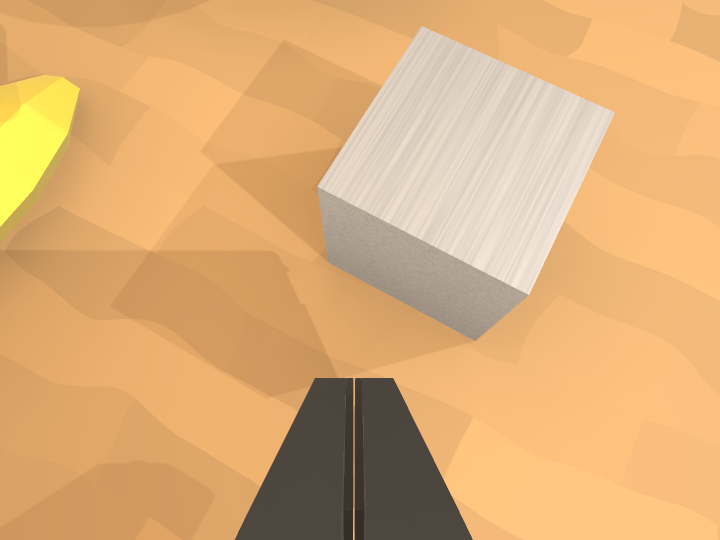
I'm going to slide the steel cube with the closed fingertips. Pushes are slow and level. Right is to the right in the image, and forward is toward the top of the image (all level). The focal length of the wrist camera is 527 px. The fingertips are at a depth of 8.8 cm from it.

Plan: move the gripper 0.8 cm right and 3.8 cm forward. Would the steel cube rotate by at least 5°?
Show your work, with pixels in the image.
The push goes from (354, 407) to (396, 199).
In the image, it goes mostly up.
The center of mass is at (450, 198). Projected to the push's height, it's at (462, 167).
The push's line passes left of the center of mass.
Pushing up, left of the center of mass, turns it clockwise.
Answer: Yes

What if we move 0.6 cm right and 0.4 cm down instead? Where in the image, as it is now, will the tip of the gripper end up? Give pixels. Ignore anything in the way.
(390, 408)
